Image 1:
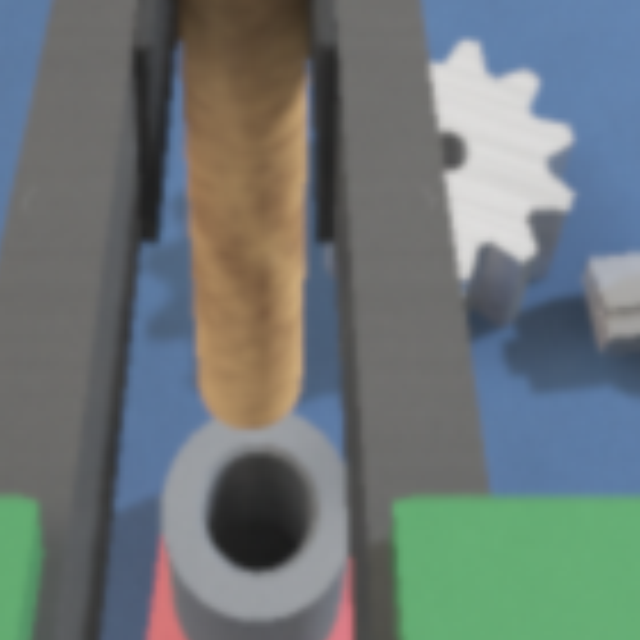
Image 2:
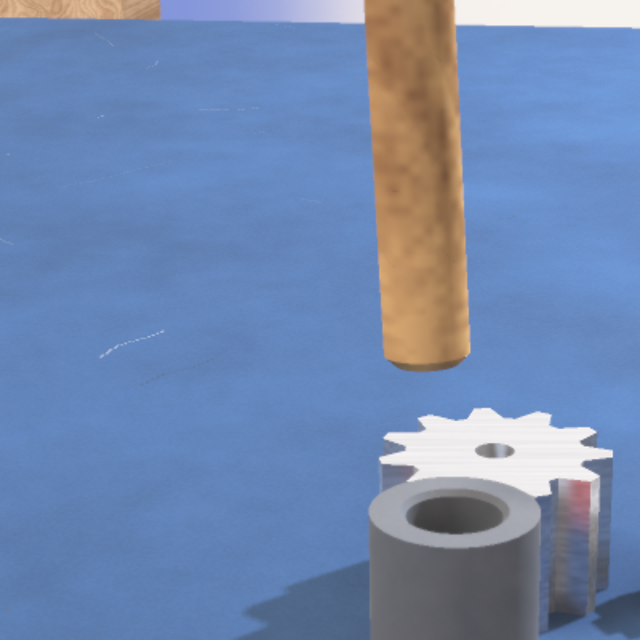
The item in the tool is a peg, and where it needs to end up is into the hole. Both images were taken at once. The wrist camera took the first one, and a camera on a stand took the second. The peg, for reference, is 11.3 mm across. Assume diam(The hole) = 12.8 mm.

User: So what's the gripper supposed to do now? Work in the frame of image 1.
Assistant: Swing the peg's back end 7° toward the viewer, pivoting on its bottom. Shift the peg 1.0 mm to the right and 7.2 mm toward the viewer. Then slide it straight in.
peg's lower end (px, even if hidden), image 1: (250, 385)
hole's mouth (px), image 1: (258, 508)
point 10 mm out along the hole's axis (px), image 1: (258, 479)
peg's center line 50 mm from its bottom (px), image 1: (245, 115)
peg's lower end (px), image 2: (427, 363)
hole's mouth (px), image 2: (454, 510)
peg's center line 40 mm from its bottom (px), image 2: (411, 54)
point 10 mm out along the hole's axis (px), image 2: (454, 439)
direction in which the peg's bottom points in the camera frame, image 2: [0.06, 0.97, 0.25]
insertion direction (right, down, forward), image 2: [0.02, 0.94, 0.35]
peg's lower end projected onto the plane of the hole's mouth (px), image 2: (427, 490)
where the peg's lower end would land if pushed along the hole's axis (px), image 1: (250, 442)
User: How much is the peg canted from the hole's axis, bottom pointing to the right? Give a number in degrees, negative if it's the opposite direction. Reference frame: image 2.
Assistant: 3
